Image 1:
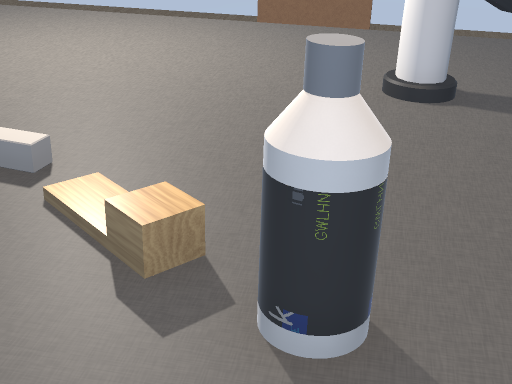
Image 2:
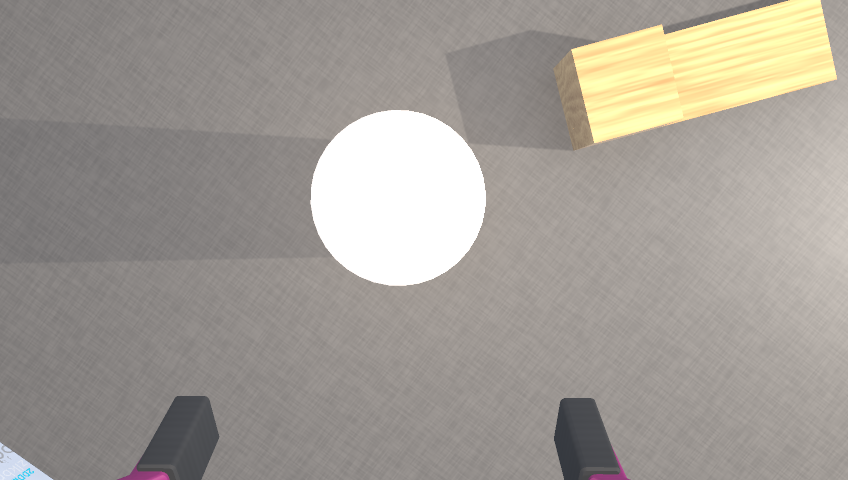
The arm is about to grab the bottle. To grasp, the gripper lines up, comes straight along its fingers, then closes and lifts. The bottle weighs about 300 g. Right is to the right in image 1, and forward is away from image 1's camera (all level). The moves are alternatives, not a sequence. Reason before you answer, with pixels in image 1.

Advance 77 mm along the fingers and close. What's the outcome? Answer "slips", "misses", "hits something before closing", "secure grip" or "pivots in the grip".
Open fingertips: (320, 107) and (411, 159)
Their height above the table: 115 mm
Way in: clear.
The fingers overlap it by 12 mm from their tips.
They meet a corner or a slope.
That's too steep for friction to hold.
Answer: slips

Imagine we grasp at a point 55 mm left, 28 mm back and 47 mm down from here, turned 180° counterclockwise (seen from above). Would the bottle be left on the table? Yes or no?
Open fingertips: (278, 73) and (366, 121)
Their height above the table: 138 mm
Way in: clear.
The fingers overlap it by 26 mm from their tips.
Width at the pads: 27 mm
Once gripped, the pads press on it about 10° from head-on.
Weight: about 300 g
Center of mass: (320, 220)
The pads can hold that.
Answer: No
